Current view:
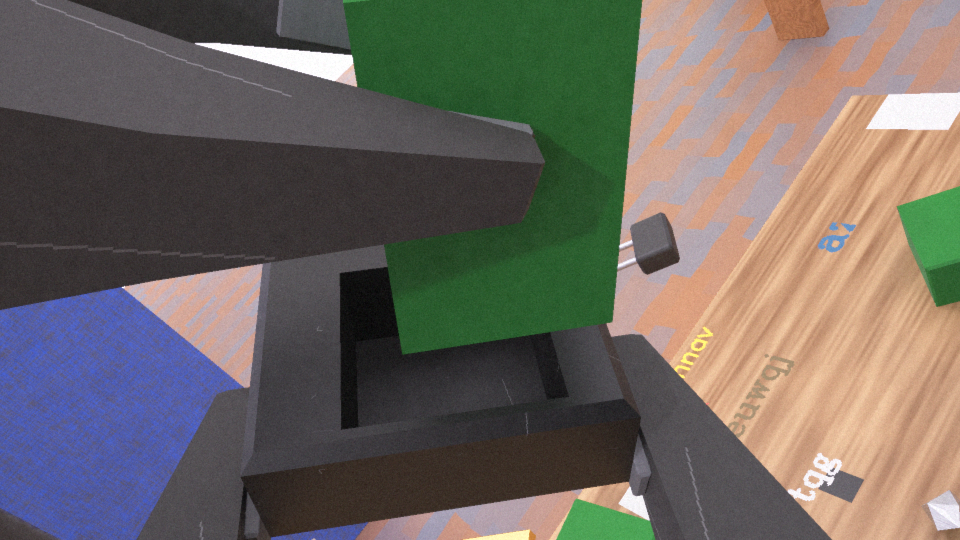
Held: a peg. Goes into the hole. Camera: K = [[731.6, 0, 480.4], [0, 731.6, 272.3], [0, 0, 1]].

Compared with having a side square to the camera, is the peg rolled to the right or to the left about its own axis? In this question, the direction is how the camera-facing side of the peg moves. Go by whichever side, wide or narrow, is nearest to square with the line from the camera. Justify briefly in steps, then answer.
Across its tip, its midline runs from (403, 290) to (575, 265)
Square to the camera, that would run from (403, 282) to (578, 272)
So it's rolled about 8° to the right
=> Right

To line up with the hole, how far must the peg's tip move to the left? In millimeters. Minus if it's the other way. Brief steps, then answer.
Tip at (490, 277), hole at (443, 329)
Gap along the axis ≈ 9.9 mm
Pushed straight in, it lands at (492, 322)
Its miss has a component of 49.1 px to the right
Scale that way ≈ 6.27 px/mm
Offset = 49.1 / 6.27 = 7.8 mm
=> 7.8

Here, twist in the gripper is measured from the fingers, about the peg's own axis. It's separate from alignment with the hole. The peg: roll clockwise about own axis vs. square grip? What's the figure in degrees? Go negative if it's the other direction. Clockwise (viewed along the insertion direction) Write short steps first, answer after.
Across its tip, its midline runs from (403, 290) to (575, 265)
Square in the fingers, that would run from (403, 290) to (575, 265)
So it's rolled about 0°
=> 0

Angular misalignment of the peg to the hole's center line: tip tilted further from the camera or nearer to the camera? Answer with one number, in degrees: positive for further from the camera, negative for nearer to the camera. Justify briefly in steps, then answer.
Tip at (490, 277)
30 mm back along its center line: (481, 93)
If it were straight, that would be at (483, 100)
The difference has a component of 7.3 px further from the camera
At about 4.14 px/mm, that's 7.3 / 4.14 = 1.8 mm
Its rear end leans asin(1.8 / 30) = 3° that way, so its tip points nearer to the camera
=> -3

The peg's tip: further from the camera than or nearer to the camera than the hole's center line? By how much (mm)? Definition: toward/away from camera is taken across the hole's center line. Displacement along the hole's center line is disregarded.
Further, 0.6 mm

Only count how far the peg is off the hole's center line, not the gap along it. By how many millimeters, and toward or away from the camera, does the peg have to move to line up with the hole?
0.6 mm toward the camera.
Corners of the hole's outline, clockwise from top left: (339, 272), (525, 249), (568, 396), (341, 429)
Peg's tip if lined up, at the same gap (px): (438, 284)
